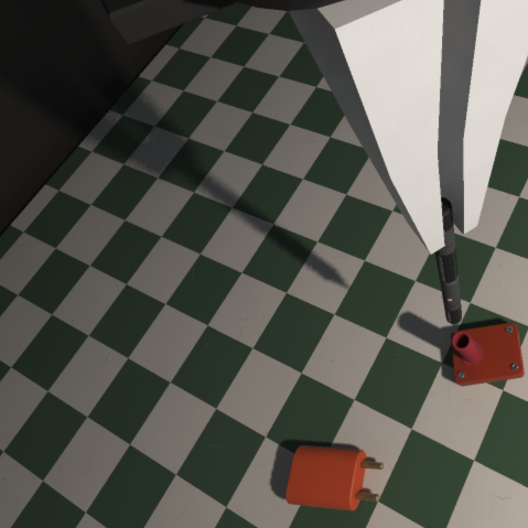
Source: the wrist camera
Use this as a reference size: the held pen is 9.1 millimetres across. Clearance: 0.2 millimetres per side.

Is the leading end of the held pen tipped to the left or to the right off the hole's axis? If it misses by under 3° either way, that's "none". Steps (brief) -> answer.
Leading end at [455, 325]
50 mm back along its center line: [450, 291]
If it were straight, that would be at [434, 298]
The difference has a component of 15.7 px to the right
At about 1.94 px/mm, that's 15.7 / 1.94 = 8.1 mm
Its back end leans asin(8.1 / 50) = 9° that way, so its leading end points to the left
So: Left
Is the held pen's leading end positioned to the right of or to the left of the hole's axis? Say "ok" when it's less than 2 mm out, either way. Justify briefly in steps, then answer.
Leading end at [455, 325], hole at [461, 340]
Gap along the axis ≈ 43.1 mm
Pushed straight in, it lands at [468, 342]
Its miss has a component of 7.6 px to the right
Scale that way ≈ 1.5 px/mm
Offset = 7.6 / 1.5 = 5.1 mm
So: Right
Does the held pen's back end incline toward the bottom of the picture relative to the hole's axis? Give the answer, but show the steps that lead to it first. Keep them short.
Leading end at [455, 325]
50 mm back along its center line: [450, 291]
If it were straight, that would be at [434, 298]
The difference has a component of 7.4 px toward the top of the picture
At about 1.91 px/mm, that's 7.4 / 1.91 = 3.9 mm
Its back end leans asin(3.9 / 50) = 4° that way, so its leading end points toward the bottom of the picture
So: No
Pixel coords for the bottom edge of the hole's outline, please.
[461, 347]
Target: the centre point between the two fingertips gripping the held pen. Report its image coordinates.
[442, 226]
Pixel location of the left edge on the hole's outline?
[454, 340]
